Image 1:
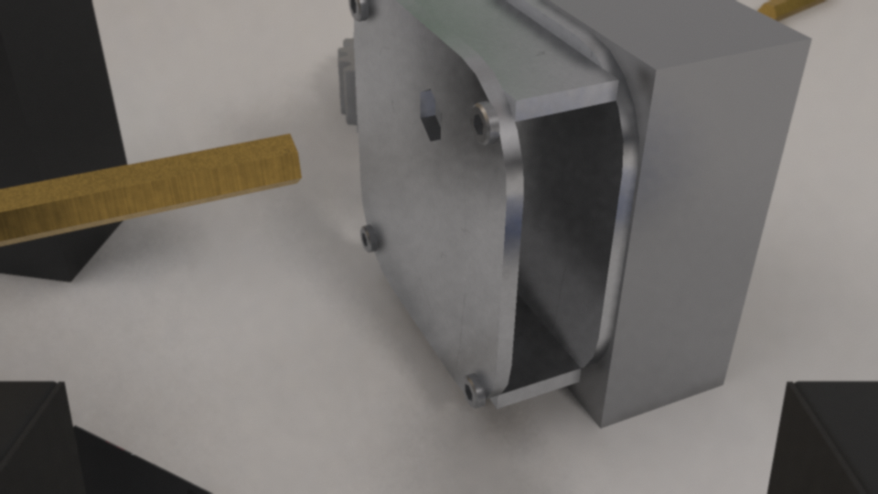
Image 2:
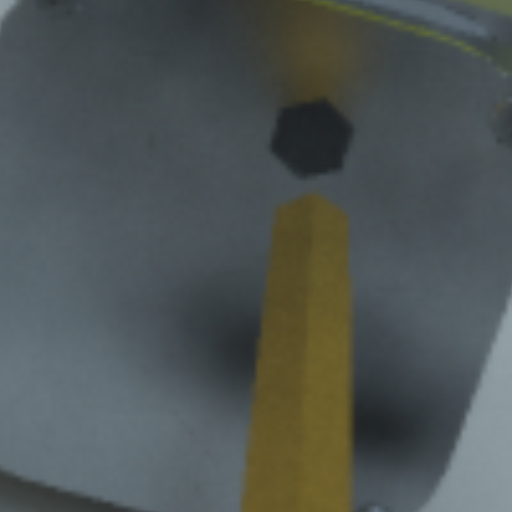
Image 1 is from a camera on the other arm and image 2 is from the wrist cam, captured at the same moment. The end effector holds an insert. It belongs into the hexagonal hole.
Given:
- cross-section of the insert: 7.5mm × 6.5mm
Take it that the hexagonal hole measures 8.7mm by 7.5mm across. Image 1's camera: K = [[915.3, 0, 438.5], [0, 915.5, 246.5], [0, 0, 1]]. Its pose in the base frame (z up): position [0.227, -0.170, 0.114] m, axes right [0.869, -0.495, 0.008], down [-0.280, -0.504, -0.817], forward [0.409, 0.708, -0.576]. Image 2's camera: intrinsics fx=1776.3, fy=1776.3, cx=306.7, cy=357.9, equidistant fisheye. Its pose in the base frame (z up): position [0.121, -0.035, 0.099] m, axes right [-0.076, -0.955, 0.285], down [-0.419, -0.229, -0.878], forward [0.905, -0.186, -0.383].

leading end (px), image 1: [293, 158]
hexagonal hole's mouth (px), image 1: [430, 115]
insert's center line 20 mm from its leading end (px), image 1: [149, 187]
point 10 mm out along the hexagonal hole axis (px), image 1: [367, 128]
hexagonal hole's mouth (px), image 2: [311, 139]
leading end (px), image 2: [309, 231]
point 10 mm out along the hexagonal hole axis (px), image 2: [310, 169]
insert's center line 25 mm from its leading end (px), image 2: [303, 342]
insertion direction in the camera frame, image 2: [0.01, -0.40, 0.92]
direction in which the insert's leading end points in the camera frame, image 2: [0.02, -0.39, 0.92]
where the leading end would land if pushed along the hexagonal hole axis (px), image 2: [311, 159]
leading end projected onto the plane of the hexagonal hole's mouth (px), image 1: [432, 129]
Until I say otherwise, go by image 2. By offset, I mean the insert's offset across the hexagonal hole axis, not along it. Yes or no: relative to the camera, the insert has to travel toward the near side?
Yes
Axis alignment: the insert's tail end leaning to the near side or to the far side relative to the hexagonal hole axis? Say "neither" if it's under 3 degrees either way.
neither
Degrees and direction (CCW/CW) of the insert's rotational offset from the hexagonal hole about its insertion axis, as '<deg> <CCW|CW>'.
11 CCW
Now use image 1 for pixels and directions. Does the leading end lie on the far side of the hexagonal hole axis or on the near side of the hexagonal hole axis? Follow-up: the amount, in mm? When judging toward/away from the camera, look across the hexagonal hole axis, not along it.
0 mm
